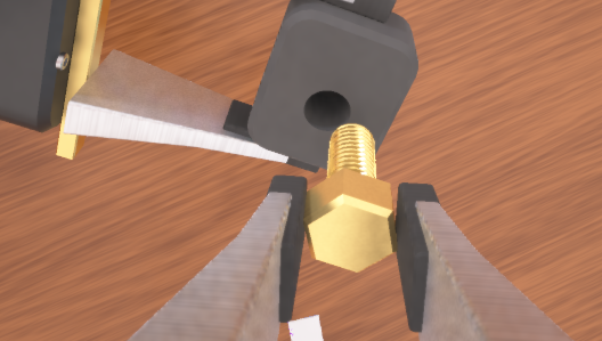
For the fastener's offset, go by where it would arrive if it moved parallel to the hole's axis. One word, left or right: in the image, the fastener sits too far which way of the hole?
right
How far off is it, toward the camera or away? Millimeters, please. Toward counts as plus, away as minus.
-6.1 mm
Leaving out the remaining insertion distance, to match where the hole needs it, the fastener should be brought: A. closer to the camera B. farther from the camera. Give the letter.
A
